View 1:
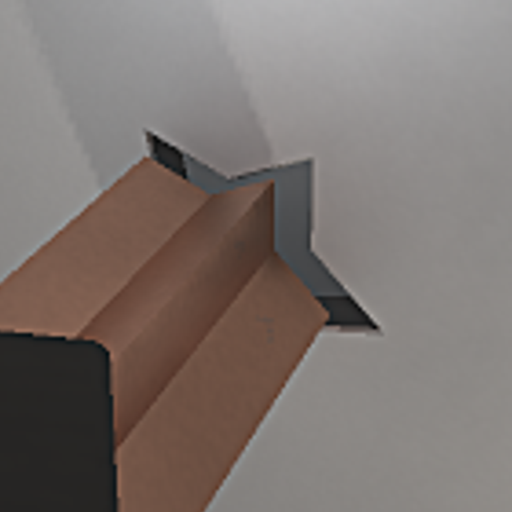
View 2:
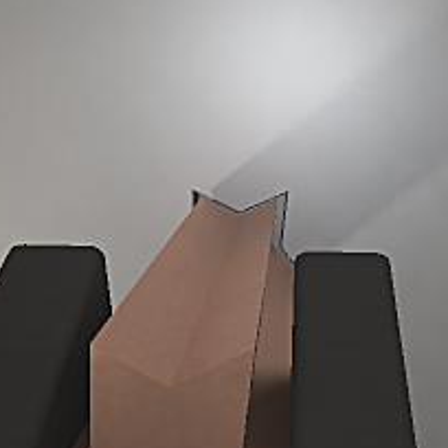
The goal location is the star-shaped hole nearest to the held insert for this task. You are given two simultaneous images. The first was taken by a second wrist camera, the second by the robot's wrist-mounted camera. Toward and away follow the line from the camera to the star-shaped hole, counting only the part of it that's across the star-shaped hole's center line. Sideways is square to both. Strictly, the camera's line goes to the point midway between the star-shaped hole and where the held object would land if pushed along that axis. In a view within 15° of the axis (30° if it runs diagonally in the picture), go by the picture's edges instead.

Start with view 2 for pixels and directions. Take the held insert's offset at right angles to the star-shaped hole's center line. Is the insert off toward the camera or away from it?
toward

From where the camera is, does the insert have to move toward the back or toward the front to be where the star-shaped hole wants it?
back

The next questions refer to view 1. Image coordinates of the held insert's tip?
(217, 254)

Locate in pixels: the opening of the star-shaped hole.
(236, 256)

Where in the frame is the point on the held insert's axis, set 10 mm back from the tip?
(163, 317)

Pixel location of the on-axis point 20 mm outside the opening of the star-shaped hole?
(121, 393)

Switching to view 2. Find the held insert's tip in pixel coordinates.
(237, 254)

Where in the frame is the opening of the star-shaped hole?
(237, 261)

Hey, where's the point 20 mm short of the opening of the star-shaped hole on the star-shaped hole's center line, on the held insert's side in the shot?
(223, 306)

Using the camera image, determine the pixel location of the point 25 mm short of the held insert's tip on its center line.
(218, 312)

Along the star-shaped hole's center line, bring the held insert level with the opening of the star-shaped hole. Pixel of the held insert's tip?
(237, 252)

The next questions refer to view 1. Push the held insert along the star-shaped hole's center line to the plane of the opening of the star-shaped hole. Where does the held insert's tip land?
(222, 248)
